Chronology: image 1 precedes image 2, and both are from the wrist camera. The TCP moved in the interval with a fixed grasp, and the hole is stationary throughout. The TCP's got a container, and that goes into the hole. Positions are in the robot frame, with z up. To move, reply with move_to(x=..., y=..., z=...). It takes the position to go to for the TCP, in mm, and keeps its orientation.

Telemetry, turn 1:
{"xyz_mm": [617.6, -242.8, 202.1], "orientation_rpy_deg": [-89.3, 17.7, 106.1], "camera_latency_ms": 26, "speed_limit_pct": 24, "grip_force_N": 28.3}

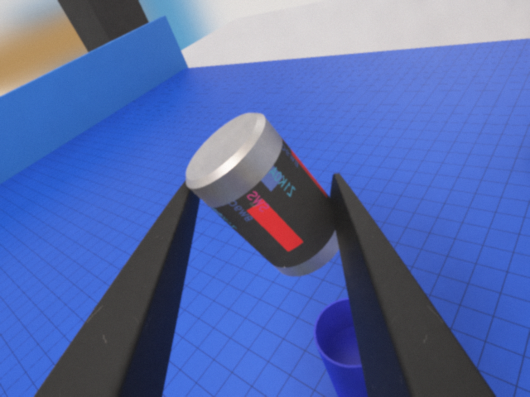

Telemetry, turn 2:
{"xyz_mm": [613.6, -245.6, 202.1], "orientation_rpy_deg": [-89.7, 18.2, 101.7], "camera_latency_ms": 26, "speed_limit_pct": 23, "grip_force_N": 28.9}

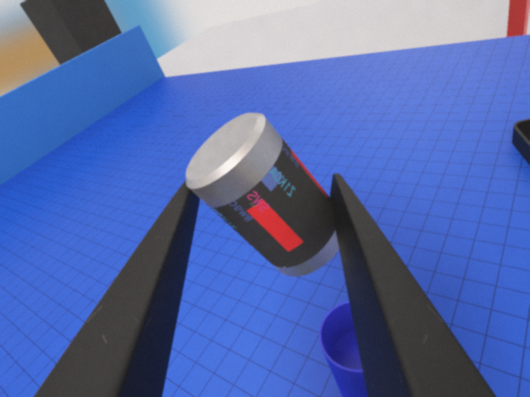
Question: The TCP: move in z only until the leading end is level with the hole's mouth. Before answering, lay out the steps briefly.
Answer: Now at [613.6, -245.6, 202.1]
Move by [0.0, 0.0, -74.7]
x: 613.6 + 0.0 = 613.6
y: -245.6 + 0.0 = -245.6
z: 202.1 - 74.7 = 127.4
Answer: move_to(x=613.6, y=-245.6, z=127.4)

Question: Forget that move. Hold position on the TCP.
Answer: move_to(x=613.6, y=-245.6, z=202.1)

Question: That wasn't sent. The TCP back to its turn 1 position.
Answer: move_to(x=617.6, y=-242.8, z=202.1)
